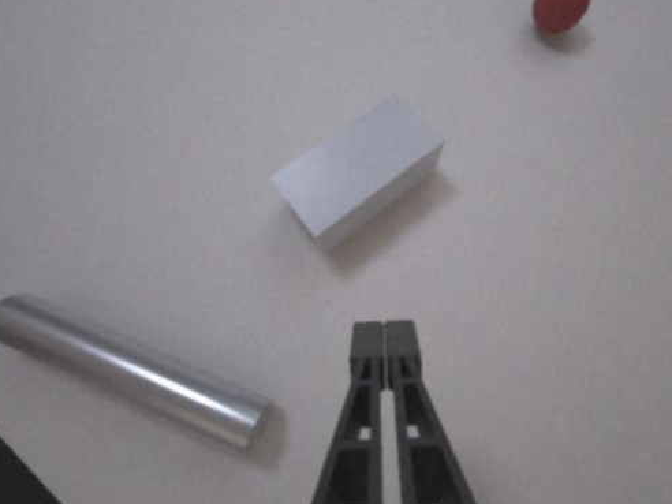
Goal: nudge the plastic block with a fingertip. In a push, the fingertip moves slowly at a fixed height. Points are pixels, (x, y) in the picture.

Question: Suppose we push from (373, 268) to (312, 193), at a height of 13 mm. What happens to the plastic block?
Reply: It slides, and turns clockwise by about 35° (seen from above).
